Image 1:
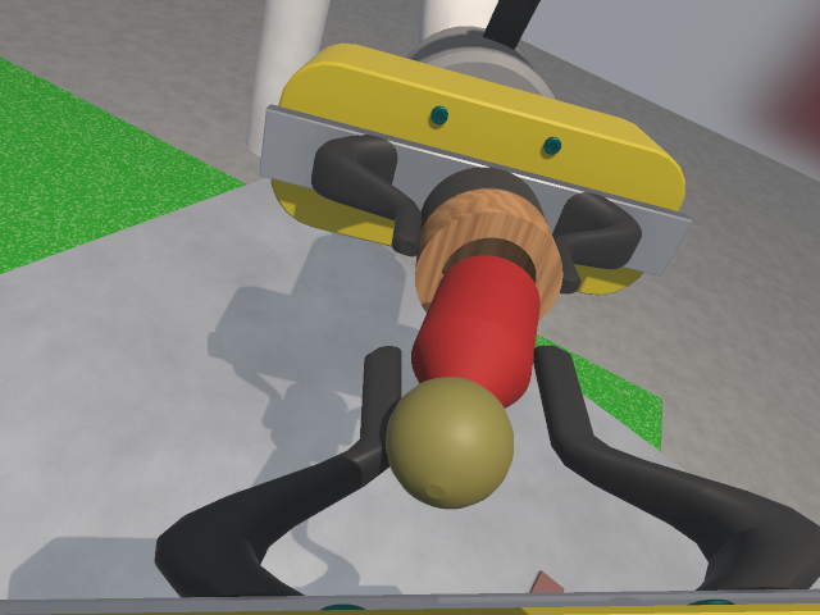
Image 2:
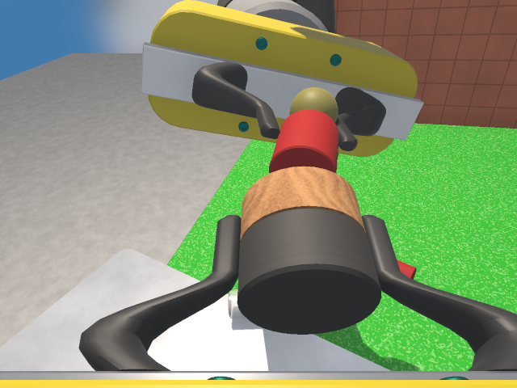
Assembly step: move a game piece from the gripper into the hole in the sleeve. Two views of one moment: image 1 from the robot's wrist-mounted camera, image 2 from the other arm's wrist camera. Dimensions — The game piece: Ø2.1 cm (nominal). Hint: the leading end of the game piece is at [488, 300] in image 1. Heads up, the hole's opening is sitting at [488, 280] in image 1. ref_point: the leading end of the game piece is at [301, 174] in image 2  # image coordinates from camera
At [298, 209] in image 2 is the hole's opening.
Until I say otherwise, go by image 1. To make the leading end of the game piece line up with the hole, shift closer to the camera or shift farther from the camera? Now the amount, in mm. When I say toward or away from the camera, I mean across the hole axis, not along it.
2.8 mm farther

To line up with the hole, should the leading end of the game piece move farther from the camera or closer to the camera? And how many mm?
2.8 mm farther

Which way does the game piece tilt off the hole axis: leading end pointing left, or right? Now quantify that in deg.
12 degrees right

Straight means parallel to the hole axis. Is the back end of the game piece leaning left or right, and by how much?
Left, 12°
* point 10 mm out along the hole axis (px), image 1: [491, 304]
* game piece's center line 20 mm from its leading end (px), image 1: [471, 359]
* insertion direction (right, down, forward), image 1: [0.04, -0.53, 0.84]
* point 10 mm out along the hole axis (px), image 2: [296, 185]
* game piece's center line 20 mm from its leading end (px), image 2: [308, 139]
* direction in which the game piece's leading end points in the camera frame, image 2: [-0.21, 0.65, -0.73]
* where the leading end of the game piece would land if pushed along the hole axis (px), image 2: [305, 204]
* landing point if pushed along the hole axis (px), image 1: [483, 270]

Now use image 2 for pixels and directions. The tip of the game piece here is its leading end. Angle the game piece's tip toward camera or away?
away
